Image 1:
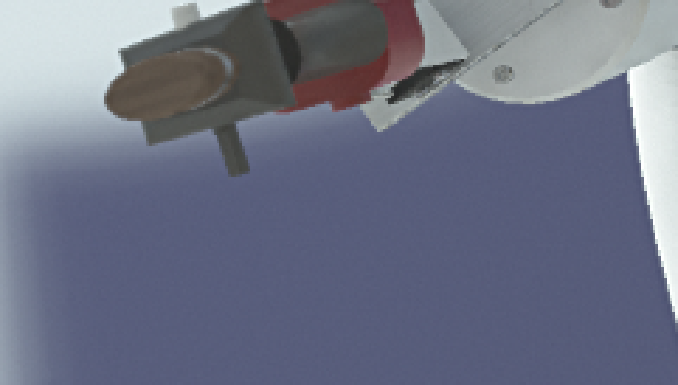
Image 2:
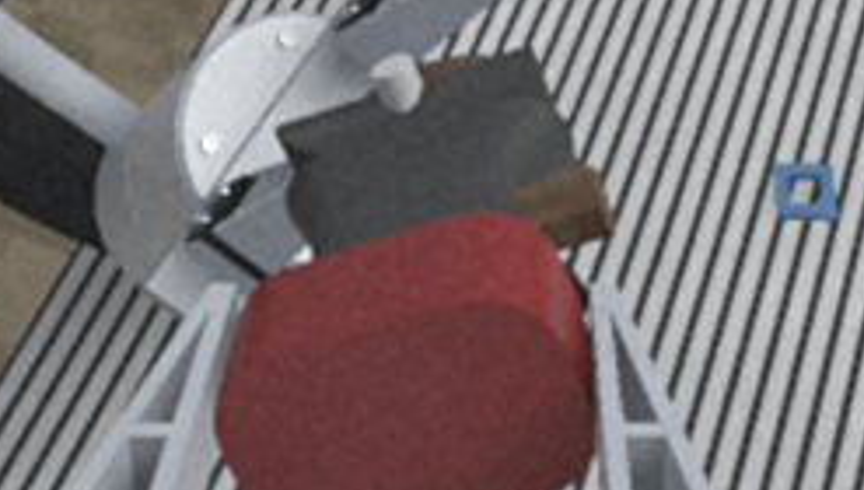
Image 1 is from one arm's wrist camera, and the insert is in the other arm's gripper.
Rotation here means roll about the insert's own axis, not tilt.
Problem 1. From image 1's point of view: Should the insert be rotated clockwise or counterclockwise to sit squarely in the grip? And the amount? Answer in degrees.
20° counterclockwise
